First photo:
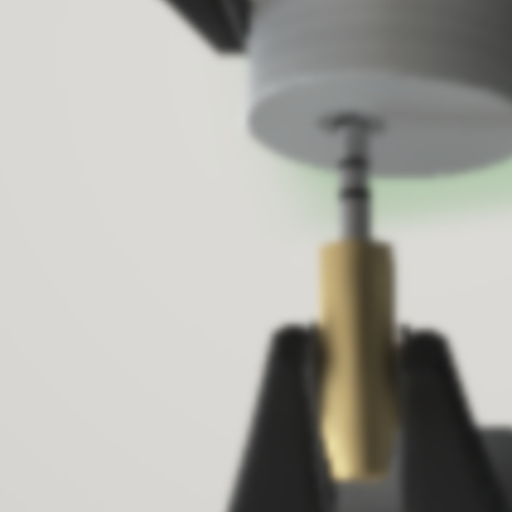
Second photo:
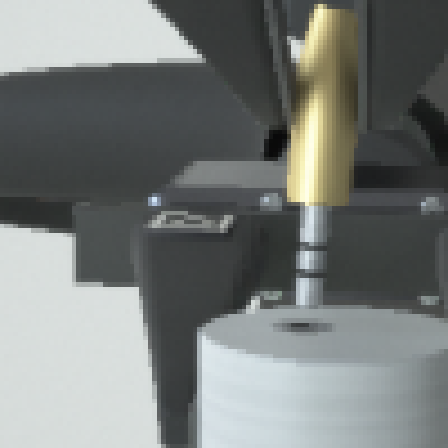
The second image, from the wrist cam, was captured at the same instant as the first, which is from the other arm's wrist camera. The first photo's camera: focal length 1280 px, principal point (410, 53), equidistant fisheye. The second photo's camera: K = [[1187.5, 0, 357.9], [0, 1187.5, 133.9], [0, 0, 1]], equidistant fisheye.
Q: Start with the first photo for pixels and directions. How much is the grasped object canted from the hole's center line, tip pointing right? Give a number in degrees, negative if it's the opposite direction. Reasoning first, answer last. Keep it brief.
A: Tip at (353, 127)
30 mm back along its center line: (360, 397)
If it were straight, that would be at (338, 397)
The difference has a component of 21.9 px right
At about 9.7 px/mm, that's 21.9 / 9.7 = 2.3 mm
Its back end leans asin(2.3 / 30) = 4° that way, so its tip points left
Answer: -4

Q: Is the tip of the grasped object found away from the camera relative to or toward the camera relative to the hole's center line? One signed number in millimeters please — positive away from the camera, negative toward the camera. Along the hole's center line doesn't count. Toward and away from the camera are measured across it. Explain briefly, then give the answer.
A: The first photo: tip at (353, 127), hole at (351, 124)
The second photo: tip at (307, 307), hole at (302, 326)
Let g be the gap along the axis, d the offset away from the first photo's camera, and s the offset to the right in the first photo
s ≈ 0.2 mm
In the first photo it looks 0.2 mm out along the axis: 0.93 g + 0.36 d = 0.2
In the second photo it looks 2.5 mm out along the axis: 0.98 g - 0.2 d - 0.03 s = 2.5
Solving: g = 1.7 mm, d = -4.0 mm
Answer: -4.0
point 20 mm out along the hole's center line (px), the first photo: (342, 296)
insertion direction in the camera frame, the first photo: [0.04, -0.91, 0.41]
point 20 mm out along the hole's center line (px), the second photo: (304, 169)
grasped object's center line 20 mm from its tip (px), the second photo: (321, 154)
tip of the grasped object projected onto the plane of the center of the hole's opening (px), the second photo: (307, 320)
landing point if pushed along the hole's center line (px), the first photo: (353, 112)
